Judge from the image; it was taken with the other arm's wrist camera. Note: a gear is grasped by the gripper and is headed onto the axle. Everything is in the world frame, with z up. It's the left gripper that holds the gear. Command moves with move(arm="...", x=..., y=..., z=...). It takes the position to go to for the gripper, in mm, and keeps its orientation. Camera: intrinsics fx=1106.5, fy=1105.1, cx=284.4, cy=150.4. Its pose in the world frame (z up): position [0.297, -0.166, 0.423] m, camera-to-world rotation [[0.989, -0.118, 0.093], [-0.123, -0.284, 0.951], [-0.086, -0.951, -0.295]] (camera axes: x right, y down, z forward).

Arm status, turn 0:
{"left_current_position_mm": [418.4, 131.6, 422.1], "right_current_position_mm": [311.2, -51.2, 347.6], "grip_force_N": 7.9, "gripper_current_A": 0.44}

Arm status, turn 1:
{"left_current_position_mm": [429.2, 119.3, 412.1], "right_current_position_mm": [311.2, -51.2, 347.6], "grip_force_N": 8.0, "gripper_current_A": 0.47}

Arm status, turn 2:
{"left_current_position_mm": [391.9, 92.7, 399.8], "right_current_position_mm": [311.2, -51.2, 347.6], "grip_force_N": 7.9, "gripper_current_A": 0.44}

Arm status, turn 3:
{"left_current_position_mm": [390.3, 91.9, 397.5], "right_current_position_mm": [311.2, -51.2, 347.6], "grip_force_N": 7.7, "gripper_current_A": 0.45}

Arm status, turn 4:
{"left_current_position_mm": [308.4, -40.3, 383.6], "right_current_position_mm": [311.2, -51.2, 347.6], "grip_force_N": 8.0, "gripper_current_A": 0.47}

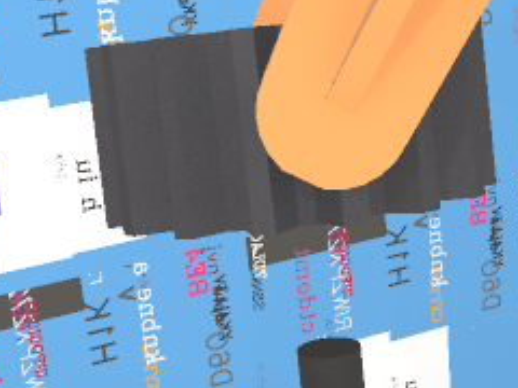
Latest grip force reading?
8.0 N

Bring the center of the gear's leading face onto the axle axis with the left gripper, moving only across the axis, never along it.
move(arm="left", x=309.7, y=-42.5, z=383.9)

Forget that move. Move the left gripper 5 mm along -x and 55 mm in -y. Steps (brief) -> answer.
Now at [308.4, -40.3, 383.6]
Move by [-5.0, -55.0, 0.0]
x: 308.4 - 5.0 = 303.4
y: -40.3 - 55.0 = -95.3
z: 383.6 + 0.0 = 383.6
So: move(arm="left", x=303.4, y=-95.3, z=383.6)
